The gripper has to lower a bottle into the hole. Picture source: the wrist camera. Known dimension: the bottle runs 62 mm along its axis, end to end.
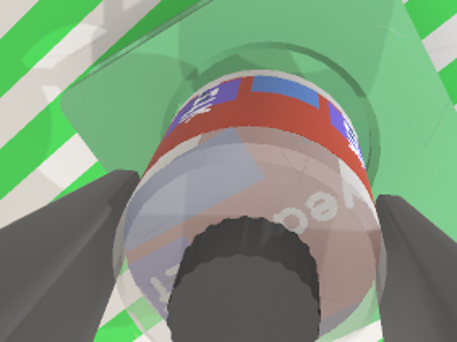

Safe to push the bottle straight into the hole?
Yes. It's lined up and straight, so slide it straight in.
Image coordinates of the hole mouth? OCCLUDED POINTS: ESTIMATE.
(270, 152)
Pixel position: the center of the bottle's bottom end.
(262, 164)
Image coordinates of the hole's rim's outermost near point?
(281, 51)
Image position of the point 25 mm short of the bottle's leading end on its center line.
(256, 211)
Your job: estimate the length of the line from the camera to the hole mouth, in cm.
16.3 cm
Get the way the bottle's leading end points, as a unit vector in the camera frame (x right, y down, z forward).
[0.01, -0.42, 0.91]
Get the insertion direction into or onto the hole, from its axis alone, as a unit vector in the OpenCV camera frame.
[0.01, -0.42, 0.91]
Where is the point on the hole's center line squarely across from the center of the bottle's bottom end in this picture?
(268, 168)
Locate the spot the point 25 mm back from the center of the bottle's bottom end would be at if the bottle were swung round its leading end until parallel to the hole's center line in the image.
(256, 211)
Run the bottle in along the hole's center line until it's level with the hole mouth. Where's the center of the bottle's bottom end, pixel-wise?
(264, 148)
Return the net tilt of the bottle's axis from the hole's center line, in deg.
0.1°
